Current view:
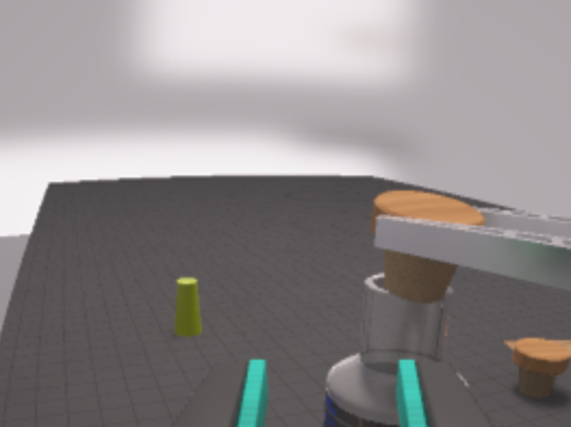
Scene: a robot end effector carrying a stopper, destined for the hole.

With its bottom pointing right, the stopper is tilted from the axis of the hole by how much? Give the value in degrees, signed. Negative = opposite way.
-5
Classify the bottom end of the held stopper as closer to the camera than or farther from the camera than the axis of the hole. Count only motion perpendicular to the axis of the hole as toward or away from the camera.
Closer
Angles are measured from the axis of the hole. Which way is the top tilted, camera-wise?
Toward the camera.
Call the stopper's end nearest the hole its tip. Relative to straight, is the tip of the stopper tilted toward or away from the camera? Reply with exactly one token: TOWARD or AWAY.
AWAY
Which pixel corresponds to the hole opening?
(408, 284)
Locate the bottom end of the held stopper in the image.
(414, 289)
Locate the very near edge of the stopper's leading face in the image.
(413, 301)
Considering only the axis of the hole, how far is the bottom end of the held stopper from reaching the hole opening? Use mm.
2.0 mm
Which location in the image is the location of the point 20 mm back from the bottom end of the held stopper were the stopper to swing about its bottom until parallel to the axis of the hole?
(420, 233)
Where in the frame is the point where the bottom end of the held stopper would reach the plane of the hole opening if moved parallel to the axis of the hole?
(414, 294)
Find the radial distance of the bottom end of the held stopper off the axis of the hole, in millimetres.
13.1
